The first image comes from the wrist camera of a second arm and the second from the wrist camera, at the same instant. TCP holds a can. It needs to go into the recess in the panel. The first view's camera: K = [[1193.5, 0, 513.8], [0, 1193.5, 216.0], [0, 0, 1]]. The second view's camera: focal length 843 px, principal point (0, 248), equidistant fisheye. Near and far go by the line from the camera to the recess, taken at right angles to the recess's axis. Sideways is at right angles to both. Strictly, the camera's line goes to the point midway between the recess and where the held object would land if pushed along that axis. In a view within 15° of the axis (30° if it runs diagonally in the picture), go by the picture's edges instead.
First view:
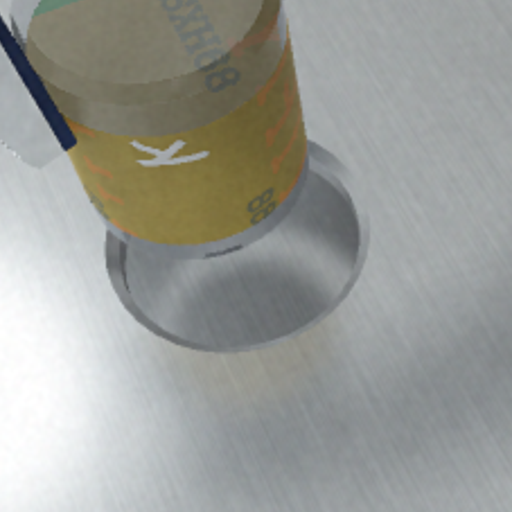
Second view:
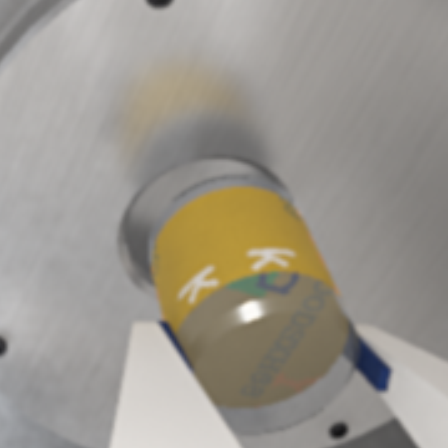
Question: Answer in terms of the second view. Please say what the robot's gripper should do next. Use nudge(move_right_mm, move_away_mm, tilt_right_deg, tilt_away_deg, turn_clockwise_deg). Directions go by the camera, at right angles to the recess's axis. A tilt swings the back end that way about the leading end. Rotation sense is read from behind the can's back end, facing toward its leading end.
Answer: nudge(-3.6, 6.8, 0, 0, 0)
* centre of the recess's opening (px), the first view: (239, 233)
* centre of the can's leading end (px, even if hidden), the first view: (201, 171)
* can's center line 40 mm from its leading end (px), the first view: (153, 18)
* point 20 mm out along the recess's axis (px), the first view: (221, 172)
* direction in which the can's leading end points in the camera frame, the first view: [-0.06, 0.51, 0.86]
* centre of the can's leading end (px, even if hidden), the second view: (225, 238)
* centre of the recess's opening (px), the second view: (208, 236)
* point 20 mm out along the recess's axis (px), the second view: (225, 286)
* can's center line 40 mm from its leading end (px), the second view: (265, 355)
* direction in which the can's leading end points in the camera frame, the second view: [0.01, -0.59, 0.81]
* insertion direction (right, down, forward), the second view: [0.01, -0.59, 0.81]
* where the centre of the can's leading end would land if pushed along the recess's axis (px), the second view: (215, 210)
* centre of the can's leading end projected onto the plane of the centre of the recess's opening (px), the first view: (212, 206)
